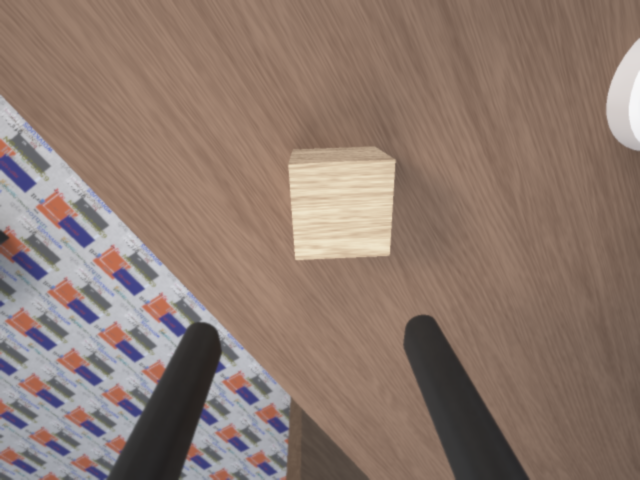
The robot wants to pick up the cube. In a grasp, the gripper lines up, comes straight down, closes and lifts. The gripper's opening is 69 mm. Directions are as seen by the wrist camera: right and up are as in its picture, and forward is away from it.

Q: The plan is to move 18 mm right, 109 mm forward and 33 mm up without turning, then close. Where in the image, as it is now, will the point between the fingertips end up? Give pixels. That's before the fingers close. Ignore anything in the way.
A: [341, 244]

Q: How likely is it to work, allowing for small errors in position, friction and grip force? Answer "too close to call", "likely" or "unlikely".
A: too close to call

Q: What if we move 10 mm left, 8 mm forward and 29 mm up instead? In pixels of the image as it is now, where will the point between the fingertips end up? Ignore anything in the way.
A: [290, 259]

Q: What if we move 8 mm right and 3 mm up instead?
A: [333, 329]

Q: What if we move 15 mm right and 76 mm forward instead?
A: [339, 298]

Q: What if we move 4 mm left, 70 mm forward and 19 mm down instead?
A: [309, 331]

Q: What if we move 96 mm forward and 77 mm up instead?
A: [316, 181]

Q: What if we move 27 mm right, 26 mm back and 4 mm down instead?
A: [402, 376]

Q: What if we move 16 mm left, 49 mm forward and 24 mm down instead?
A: [285, 352]
